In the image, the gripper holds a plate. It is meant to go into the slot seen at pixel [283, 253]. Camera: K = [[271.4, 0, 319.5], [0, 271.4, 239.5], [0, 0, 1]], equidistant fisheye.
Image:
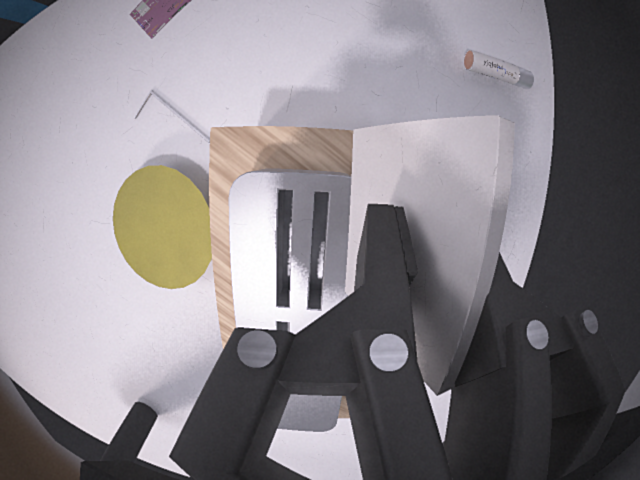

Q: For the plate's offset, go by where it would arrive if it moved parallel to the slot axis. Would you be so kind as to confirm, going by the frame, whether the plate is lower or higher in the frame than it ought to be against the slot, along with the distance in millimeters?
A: Higher, 19.8 mm
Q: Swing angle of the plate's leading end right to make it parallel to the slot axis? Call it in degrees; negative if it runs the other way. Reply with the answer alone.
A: 19.3
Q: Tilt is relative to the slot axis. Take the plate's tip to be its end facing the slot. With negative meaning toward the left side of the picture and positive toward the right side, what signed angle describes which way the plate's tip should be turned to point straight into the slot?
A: +19.3°
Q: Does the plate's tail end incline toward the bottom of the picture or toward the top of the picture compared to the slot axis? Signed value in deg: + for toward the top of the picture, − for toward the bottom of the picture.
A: -0.9
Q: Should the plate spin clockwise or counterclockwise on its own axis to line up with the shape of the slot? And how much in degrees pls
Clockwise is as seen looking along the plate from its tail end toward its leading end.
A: Clockwise, 2.2°
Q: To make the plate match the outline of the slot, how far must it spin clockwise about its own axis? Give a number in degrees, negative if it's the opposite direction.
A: 2.2
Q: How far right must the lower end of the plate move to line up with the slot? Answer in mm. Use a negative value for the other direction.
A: -24.8
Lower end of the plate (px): (356, 215)
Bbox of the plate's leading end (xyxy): [344, 129, 367, 291]
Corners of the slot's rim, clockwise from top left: (278, 189), (292, 190), (289, 307), (276, 306)
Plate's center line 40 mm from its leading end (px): (460, 269)
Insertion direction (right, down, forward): [0.02, -0.29, 0.96]
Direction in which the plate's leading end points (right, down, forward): [-0.32, -0.29, 0.90]
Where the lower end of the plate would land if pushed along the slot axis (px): (349, 202)
